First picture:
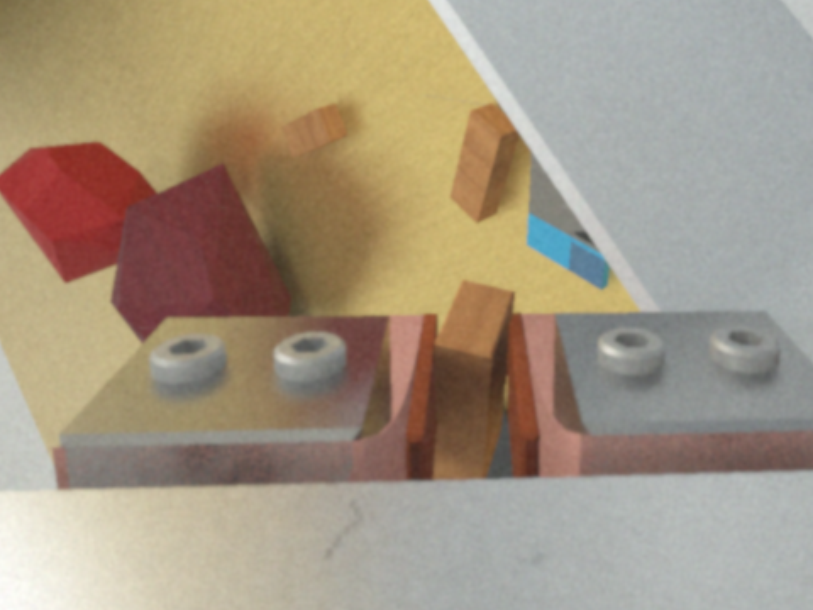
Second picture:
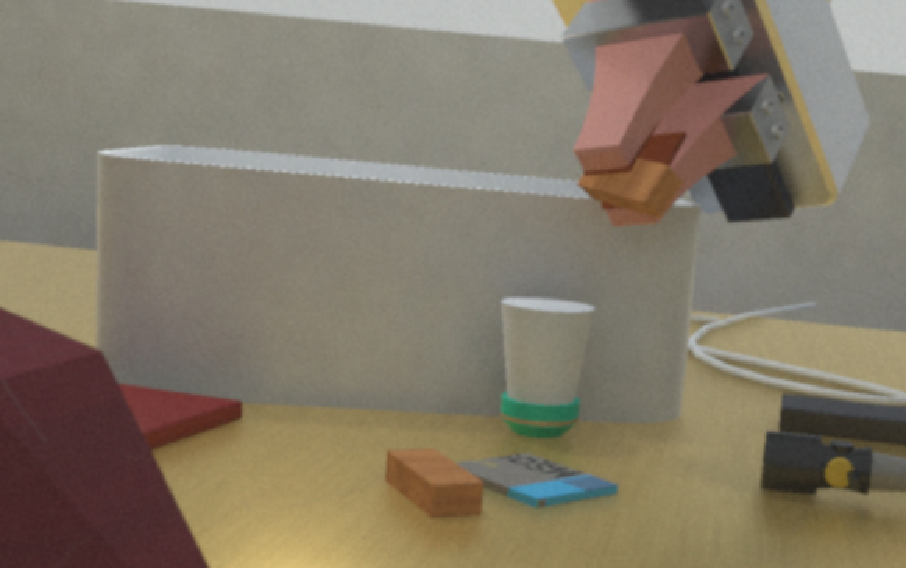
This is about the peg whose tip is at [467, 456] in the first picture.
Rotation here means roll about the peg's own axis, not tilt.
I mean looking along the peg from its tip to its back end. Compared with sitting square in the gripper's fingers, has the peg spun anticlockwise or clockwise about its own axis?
anticlockwise
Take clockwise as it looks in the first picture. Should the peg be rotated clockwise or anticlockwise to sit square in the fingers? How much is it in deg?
anticlockwise, 17°
